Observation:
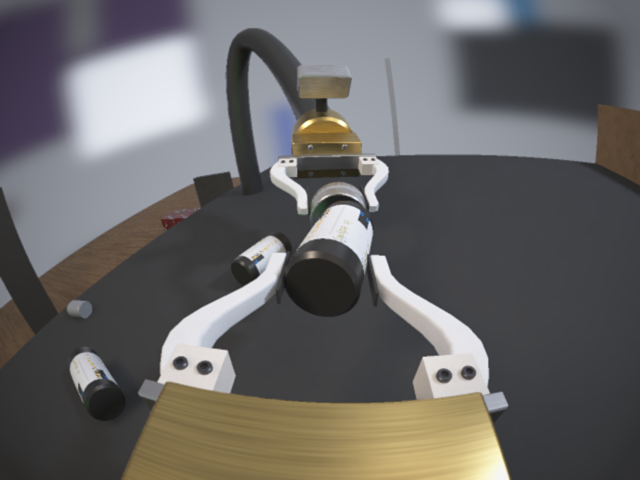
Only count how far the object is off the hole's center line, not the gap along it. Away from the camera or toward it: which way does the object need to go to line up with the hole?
away

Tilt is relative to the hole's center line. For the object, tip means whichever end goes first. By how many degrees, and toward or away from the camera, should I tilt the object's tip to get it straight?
2 degrees, toward the camera.

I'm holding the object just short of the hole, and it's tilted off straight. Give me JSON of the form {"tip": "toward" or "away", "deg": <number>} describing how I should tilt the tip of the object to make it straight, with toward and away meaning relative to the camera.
{"tip": "toward", "deg": 2}

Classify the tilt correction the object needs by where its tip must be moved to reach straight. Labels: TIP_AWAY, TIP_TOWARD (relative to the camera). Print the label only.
TIP_TOWARD

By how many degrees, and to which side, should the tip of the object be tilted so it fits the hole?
12° to the left

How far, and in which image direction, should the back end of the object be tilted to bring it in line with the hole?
12° to the right

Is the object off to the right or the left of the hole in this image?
The right
